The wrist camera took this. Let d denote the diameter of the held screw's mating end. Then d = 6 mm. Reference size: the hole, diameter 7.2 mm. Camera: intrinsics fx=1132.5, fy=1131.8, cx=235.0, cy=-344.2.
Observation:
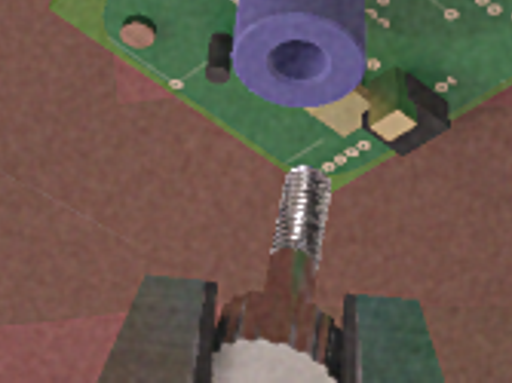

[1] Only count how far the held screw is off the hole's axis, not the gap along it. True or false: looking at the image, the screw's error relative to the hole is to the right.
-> True

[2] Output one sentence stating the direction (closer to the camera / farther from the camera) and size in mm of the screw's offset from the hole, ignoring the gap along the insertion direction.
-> The screw is 12.4 mm farther from the camera.

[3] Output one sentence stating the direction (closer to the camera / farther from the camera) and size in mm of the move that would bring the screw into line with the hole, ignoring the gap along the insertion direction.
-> Move it 12.4 mm closer to the camera.

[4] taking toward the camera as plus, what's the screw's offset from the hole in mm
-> -12.4 mm

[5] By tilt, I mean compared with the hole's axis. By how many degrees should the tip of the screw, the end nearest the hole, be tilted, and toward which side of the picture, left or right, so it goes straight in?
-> 7° to the left
